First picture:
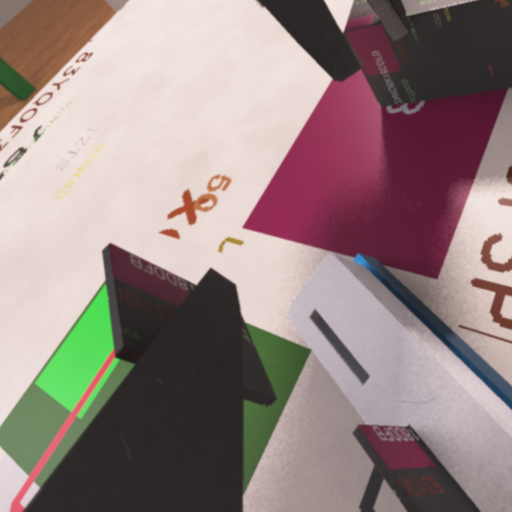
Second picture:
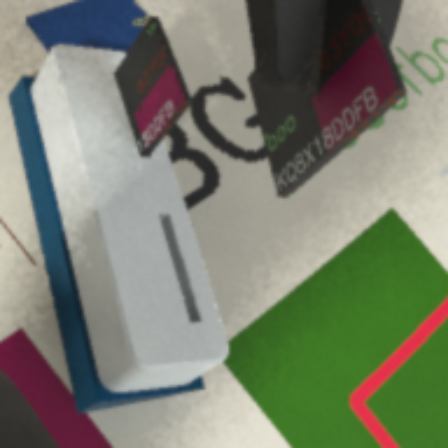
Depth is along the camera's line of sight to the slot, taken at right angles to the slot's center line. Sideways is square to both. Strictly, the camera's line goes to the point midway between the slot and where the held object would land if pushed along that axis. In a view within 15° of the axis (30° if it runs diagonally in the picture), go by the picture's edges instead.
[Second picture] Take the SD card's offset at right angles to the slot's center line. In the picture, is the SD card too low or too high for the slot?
It's too high in the picture.
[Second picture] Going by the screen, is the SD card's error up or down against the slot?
The error is up on the screen.
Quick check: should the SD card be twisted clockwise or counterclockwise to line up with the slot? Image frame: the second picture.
counterclockwise
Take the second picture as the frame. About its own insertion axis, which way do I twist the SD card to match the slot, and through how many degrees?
Counterclockwise, through 5.3 degrees.
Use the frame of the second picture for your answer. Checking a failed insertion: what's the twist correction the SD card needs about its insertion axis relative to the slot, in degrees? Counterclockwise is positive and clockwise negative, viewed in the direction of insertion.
5.3°
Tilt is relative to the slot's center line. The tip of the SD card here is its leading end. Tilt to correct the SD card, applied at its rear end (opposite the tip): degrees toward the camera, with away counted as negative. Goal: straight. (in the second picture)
-8.3°
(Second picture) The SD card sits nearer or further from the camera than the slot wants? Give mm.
Further, 5 mm.
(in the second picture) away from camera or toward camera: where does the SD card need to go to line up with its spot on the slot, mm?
toward camera, 5 mm
